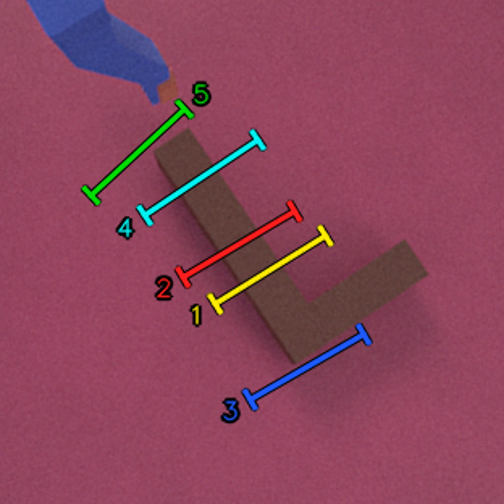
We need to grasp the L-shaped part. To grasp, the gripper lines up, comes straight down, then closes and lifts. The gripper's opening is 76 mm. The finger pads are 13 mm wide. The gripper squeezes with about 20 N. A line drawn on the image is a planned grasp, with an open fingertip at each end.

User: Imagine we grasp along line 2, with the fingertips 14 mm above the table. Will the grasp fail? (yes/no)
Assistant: no
